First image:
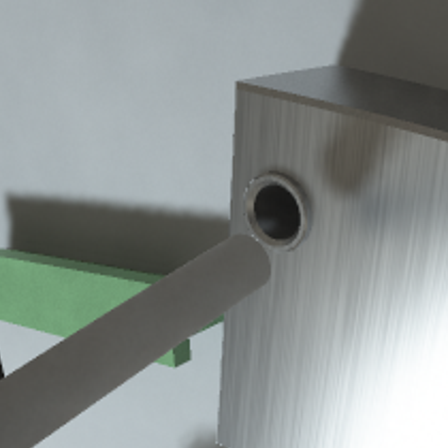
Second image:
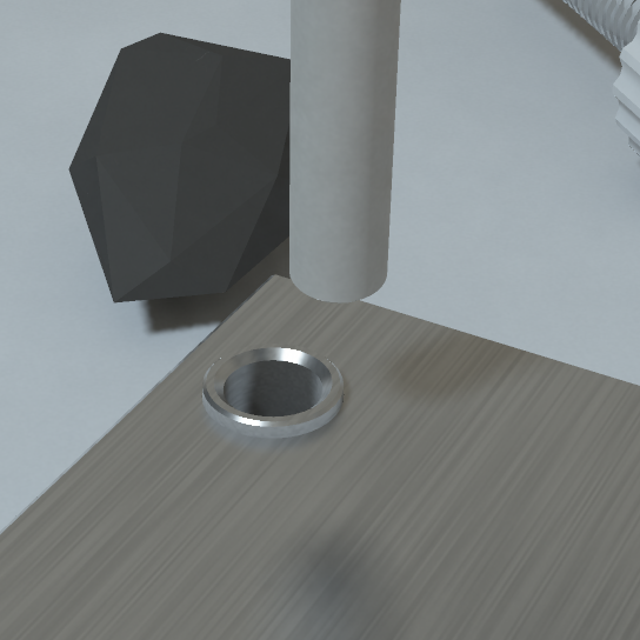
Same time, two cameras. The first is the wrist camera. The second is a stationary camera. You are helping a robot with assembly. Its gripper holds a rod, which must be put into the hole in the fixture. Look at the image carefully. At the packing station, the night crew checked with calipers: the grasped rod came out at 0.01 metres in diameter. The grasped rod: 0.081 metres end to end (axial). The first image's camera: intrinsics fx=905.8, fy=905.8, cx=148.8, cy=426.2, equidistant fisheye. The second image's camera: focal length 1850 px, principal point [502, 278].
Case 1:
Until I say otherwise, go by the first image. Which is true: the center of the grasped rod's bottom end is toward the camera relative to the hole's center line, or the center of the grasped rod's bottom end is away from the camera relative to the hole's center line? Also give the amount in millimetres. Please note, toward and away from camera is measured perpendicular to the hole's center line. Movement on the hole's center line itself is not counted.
toward, 6 mm
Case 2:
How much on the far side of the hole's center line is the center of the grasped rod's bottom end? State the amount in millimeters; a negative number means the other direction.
-6
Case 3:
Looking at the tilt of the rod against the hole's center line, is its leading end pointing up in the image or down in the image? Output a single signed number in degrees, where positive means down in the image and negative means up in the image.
-7
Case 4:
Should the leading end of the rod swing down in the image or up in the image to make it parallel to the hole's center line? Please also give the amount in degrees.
down, 7°
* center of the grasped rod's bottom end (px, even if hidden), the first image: [249, 259]
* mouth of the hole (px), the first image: [273, 213]
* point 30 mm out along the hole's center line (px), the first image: [161, 254]
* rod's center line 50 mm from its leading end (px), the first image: [32, 402]
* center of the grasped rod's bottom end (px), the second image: [338, 275]
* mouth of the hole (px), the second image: [273, 381]
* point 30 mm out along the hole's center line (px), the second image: [274, 140]
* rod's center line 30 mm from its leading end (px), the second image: [345, 26]
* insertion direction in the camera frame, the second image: [-0.07, 0.84, 0.54]
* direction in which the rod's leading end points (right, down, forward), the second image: [-0.08, 0.76, 0.64]
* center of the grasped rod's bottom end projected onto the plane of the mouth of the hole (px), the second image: [334, 412]
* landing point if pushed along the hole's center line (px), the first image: [309, 235]
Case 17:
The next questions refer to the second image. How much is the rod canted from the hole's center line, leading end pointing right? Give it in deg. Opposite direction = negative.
0
